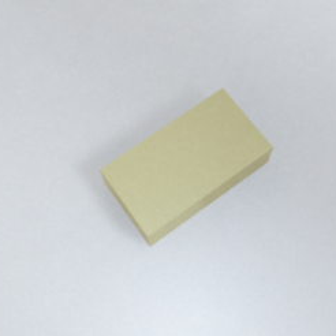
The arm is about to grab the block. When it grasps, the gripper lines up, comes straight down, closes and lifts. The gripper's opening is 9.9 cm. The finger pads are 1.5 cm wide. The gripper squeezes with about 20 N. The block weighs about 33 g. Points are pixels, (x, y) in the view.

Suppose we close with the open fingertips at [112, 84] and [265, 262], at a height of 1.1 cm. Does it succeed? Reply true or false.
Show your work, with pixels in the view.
Way in: clear.
The fingers overlap it by 0.6 cm from their tips.
Width at the pads: 3.3 cm
Once gripped, the pads press on it head-on.
Weight: about 33 g
Center of mass: [187, 165], 0.2 cm horizontally from the middle of where it's gripped
The pads can hold that.
Answer: true
